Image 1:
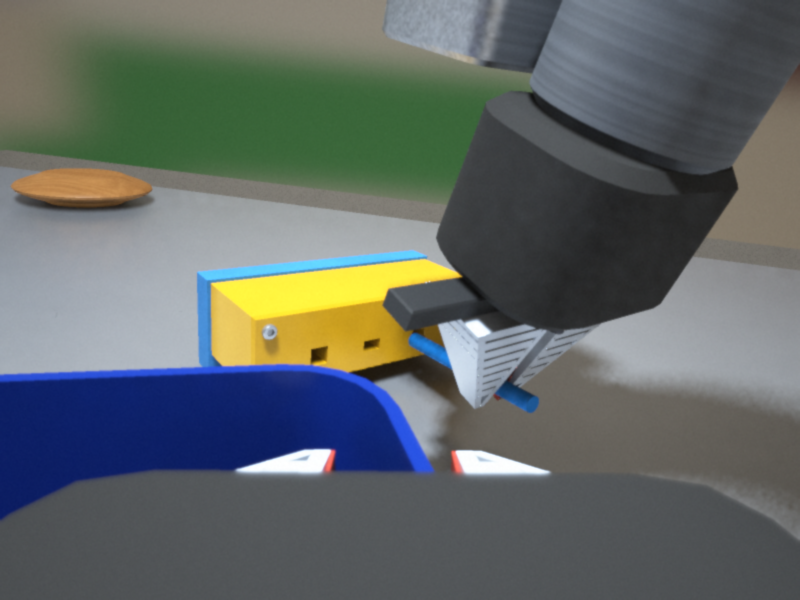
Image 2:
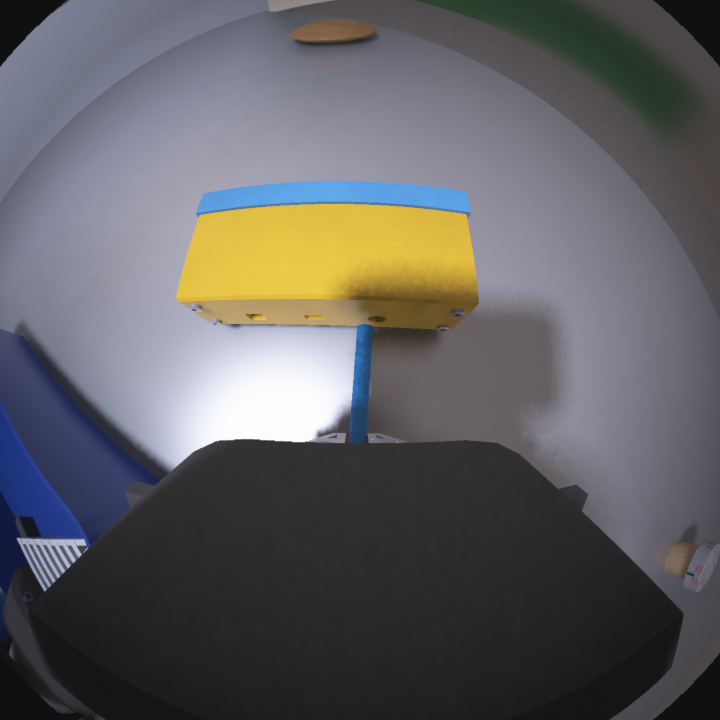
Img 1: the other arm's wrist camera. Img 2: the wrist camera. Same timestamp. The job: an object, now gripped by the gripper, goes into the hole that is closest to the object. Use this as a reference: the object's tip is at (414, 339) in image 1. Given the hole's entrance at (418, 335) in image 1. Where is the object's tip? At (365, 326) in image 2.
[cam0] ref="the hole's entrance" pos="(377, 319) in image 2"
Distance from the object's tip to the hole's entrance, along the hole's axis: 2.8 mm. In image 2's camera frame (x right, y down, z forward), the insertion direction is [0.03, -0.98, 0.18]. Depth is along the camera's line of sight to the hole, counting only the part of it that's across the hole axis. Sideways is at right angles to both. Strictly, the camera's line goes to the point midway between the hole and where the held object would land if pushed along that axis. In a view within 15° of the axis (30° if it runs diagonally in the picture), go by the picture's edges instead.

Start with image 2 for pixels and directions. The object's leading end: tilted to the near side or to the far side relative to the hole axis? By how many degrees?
Far side, 3 degrees
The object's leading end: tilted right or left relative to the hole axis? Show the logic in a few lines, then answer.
Leading end at (365, 326)
30 mm back along its center line: (359, 415)
If it were straight, that would be at (362, 415)
The difference has a component of 3.2 px left
At about 3.08 px/mm, that's 3.2 / 3.08 = 1.0 mm
Its rear end leans asin(1.0 / 30) = 2° that way, so its leading end points right
Answer: Right
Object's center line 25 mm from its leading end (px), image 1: (457, 363)
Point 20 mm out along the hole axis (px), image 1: (452, 355)
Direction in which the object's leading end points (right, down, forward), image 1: [-0.57, -0.27, 0.77]
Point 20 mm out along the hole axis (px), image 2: (376, 376)
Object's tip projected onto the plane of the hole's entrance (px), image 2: (365, 319)
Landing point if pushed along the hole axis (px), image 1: (409, 337)
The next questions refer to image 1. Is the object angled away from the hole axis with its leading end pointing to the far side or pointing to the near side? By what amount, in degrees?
Far side, 3 degrees
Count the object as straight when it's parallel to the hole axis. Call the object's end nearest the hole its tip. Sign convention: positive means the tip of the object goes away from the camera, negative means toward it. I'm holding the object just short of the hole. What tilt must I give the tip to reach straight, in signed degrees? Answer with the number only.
-3
